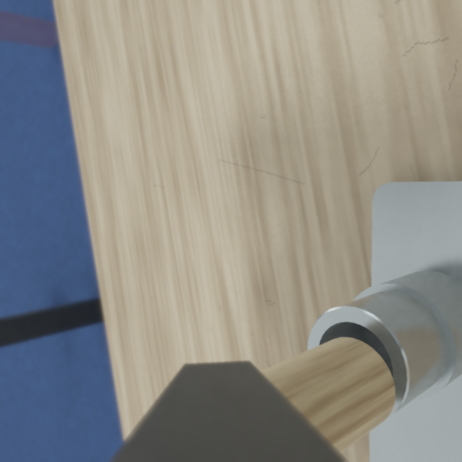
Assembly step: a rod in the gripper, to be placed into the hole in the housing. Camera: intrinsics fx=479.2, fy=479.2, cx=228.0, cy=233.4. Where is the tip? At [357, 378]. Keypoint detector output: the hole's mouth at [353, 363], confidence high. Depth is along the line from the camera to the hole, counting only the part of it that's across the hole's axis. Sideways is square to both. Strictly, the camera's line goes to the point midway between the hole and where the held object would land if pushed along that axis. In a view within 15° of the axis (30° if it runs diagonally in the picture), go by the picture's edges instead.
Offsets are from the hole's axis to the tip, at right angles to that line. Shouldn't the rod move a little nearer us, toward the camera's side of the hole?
No

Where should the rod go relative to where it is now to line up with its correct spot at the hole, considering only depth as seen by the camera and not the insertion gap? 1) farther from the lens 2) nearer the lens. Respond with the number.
1

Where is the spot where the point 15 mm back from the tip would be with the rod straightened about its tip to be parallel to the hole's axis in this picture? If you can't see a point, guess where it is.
[318, 401]

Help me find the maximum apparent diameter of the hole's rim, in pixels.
90 px

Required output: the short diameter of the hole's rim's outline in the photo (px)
67 px

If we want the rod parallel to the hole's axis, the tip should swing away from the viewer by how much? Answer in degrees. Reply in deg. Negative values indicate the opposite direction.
0.0

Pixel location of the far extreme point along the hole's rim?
[325, 379]

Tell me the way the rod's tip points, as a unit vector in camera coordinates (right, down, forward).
[0.72, -0.10, 0.69]

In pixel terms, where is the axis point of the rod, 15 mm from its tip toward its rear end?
[318, 401]

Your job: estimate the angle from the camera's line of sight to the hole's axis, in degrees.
37.3°

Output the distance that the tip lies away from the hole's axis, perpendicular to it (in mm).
5.1 mm
